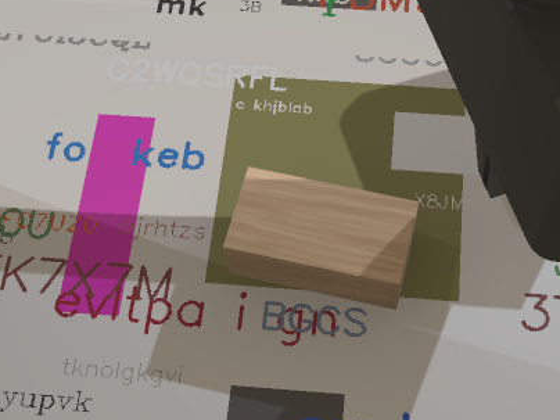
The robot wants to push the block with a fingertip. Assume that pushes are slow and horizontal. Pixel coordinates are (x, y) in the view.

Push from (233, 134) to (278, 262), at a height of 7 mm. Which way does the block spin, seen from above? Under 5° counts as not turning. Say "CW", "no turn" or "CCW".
CCW
